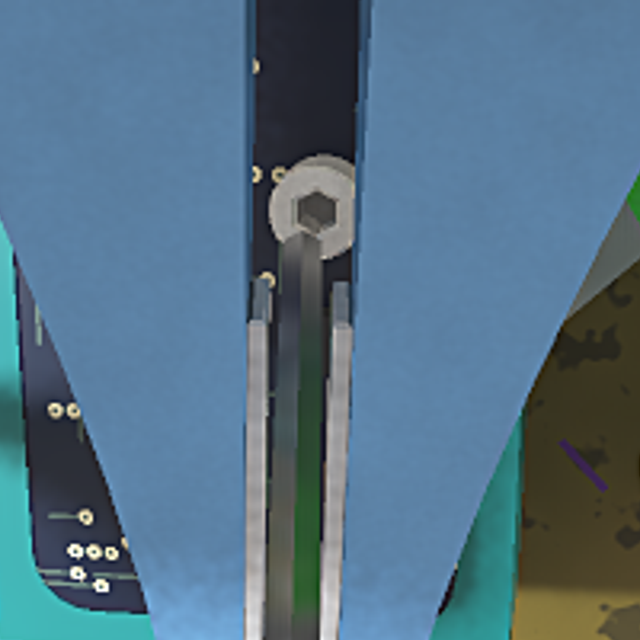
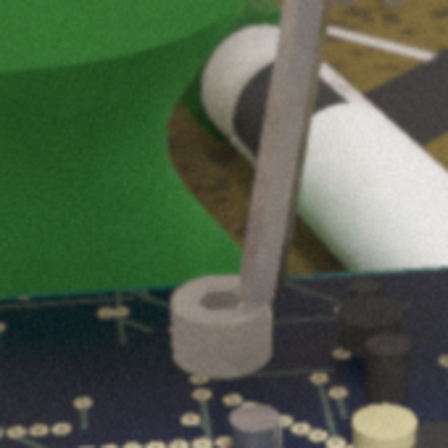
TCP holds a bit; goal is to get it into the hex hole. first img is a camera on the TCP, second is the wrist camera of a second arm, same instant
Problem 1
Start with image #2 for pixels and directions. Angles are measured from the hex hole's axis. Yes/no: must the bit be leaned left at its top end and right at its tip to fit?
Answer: yes

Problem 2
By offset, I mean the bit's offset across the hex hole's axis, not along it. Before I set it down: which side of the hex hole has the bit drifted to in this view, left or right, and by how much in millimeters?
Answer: Right, 3.9 millimeters

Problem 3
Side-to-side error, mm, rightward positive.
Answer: 3.9 mm

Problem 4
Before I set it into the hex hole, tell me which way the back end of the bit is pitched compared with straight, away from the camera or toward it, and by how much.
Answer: Away from the camera by 9°

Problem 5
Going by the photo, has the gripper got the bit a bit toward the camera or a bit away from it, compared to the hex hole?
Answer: A bit toward the camera, 1.1 mm.

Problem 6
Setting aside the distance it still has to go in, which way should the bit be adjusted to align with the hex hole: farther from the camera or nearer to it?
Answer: Farther
